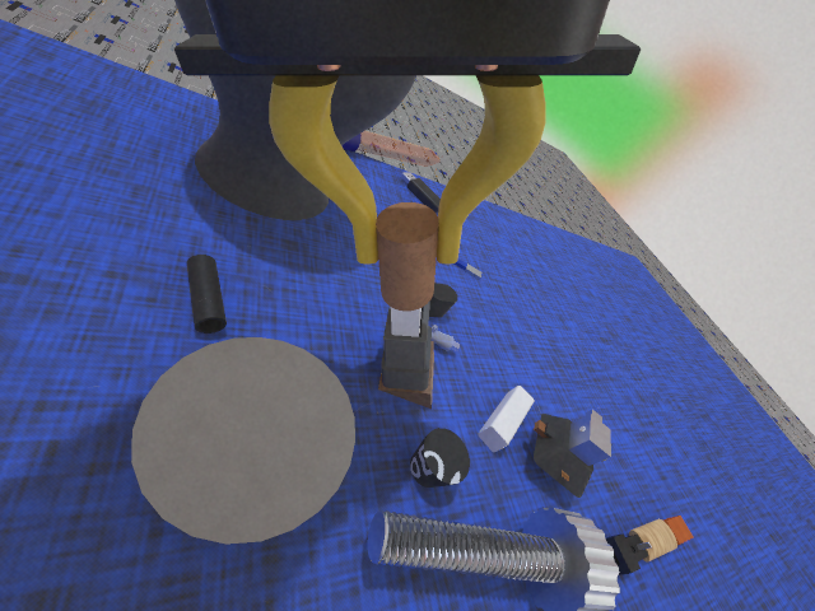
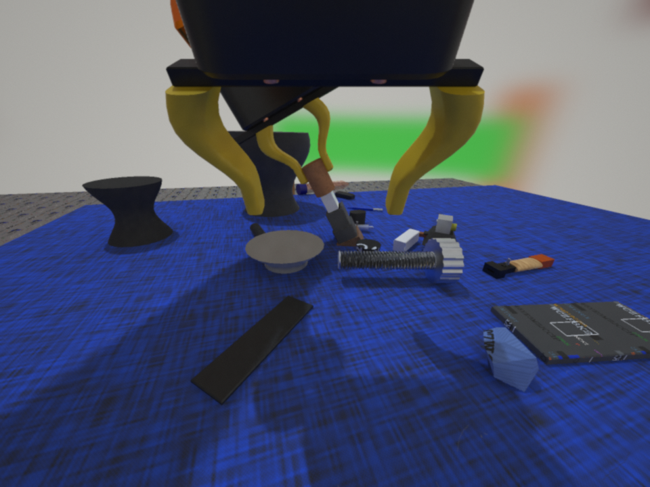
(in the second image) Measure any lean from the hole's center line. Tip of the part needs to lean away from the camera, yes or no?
No
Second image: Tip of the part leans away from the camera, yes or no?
Yes
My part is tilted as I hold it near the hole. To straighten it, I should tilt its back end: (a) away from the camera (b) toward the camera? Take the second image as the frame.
a
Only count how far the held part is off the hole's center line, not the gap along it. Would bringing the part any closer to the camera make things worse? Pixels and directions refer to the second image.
Yes
